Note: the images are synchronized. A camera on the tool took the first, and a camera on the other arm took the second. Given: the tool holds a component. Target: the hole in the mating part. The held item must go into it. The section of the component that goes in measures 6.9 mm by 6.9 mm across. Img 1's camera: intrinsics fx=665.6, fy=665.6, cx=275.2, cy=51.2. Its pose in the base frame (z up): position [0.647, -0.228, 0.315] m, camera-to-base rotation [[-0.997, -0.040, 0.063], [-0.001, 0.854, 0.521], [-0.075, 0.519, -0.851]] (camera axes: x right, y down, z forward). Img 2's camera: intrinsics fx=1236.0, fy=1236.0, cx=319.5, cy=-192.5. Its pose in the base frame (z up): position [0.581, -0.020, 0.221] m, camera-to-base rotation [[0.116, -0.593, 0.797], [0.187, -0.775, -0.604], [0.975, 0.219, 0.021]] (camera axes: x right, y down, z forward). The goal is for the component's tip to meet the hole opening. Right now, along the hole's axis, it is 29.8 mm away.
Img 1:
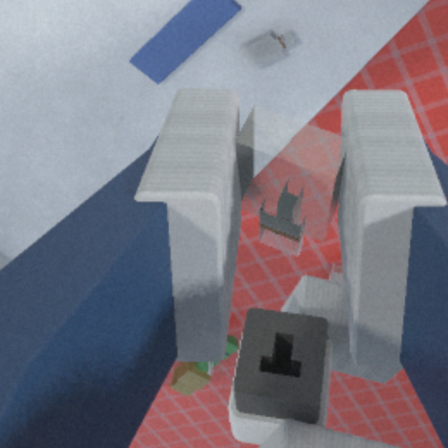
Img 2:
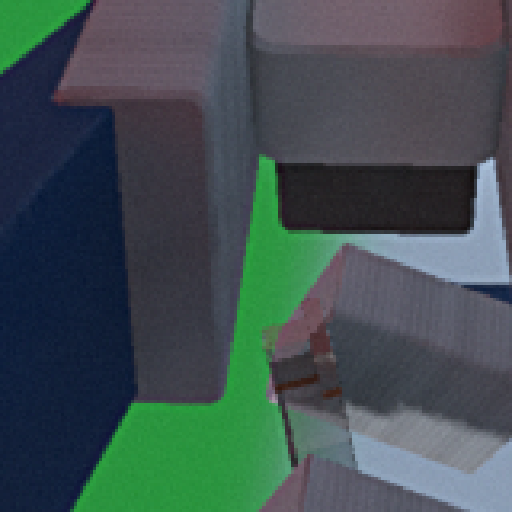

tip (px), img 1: (285, 232)
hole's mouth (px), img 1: (282, 353)
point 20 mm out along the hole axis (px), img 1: (282, 306)
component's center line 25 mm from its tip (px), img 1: (291, 157)
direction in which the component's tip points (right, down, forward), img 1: [-0.02, 0.64, 0.77]
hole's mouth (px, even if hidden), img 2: (376, 153)
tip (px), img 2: (294, 331)
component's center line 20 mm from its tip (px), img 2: (319, 436)
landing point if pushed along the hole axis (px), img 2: (283, 147)
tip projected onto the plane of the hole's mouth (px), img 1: (285, 311)
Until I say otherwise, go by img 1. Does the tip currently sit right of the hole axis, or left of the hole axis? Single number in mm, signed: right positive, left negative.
+1
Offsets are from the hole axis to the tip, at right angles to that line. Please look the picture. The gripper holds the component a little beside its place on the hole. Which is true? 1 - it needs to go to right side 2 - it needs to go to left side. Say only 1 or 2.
2
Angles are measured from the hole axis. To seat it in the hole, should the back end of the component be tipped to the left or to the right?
left
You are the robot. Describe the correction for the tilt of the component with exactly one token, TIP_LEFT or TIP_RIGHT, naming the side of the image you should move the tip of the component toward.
TIP_RIGHT
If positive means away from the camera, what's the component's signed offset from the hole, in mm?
+8 mm
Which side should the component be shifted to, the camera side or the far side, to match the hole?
The camera side, 8 mm.
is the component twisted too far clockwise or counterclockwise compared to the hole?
clockwise
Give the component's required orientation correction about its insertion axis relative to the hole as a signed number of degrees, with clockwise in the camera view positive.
-14°
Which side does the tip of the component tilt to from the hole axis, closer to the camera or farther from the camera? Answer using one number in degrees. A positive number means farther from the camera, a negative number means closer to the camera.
+7
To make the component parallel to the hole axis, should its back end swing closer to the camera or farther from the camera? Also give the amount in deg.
farther, 7°
